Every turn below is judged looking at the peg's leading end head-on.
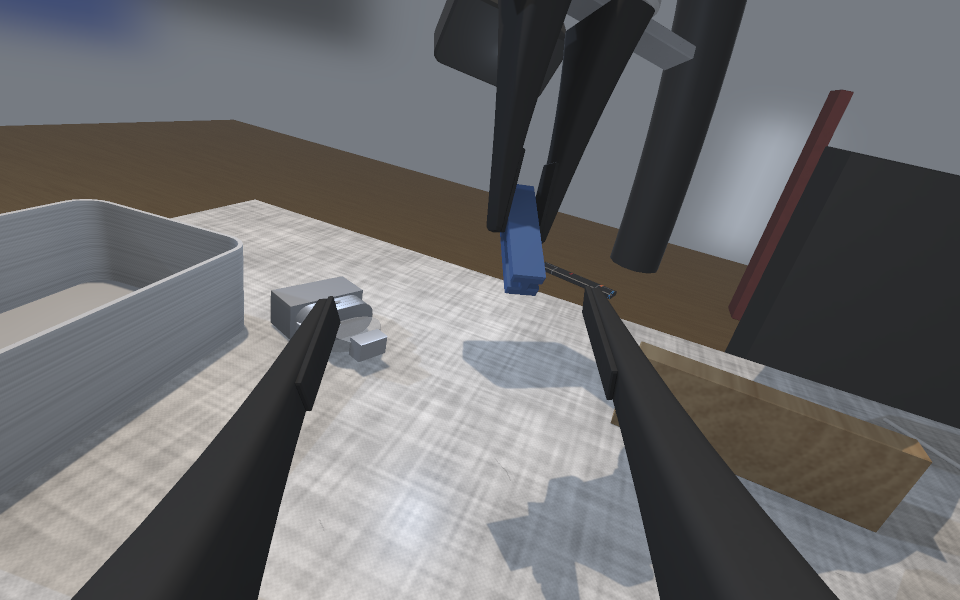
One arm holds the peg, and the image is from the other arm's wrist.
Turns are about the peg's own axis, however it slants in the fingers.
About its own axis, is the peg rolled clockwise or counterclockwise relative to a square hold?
counterclockwise
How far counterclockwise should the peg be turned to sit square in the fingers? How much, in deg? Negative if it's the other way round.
-15.6
